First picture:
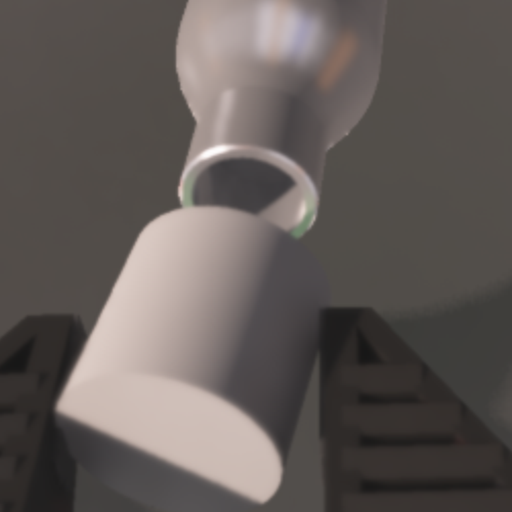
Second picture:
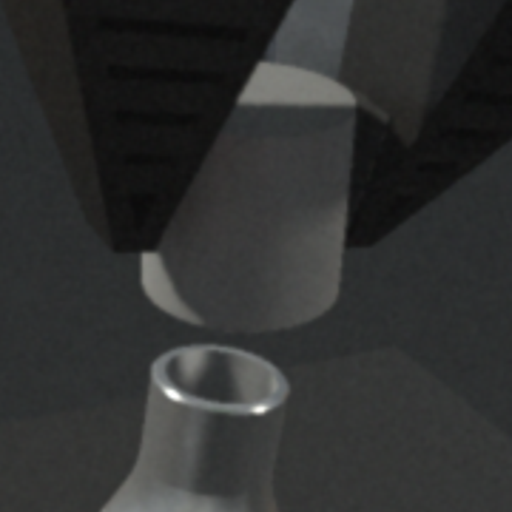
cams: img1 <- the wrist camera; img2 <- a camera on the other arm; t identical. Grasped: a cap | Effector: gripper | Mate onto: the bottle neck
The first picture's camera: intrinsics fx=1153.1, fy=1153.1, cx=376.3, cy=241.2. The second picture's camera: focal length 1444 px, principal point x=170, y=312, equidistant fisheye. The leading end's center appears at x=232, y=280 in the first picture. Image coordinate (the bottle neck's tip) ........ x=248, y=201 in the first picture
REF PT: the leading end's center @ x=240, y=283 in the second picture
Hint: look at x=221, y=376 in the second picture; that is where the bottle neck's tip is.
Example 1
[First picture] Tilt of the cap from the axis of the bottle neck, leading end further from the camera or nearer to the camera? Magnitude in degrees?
Nearer, 3°
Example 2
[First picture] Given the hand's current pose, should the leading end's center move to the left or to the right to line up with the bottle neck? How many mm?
Left, 0.1 mm
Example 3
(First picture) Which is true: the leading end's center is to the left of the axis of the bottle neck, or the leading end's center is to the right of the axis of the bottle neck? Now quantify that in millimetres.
Right, 0.1 mm
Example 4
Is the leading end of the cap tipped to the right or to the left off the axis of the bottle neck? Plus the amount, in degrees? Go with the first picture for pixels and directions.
Right, 7°
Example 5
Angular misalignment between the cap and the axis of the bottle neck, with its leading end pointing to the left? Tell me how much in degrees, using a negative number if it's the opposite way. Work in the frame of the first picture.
-7
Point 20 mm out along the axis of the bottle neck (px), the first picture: x=221, y=328
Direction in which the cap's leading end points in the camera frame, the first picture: [0.19, -0.69, 0.70]
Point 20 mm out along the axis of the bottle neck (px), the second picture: x=247, y=219
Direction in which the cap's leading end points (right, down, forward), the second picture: [-0.03, 0.87, 0.50]
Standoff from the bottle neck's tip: 12.4 mm
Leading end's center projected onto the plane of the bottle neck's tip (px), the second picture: x=224, y=378
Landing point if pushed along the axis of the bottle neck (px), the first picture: x=248, y=205
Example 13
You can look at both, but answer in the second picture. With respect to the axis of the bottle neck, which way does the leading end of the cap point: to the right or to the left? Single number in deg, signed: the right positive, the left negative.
+5
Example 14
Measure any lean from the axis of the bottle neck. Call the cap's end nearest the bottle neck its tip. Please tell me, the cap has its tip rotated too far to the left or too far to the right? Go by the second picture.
Too far to the right.
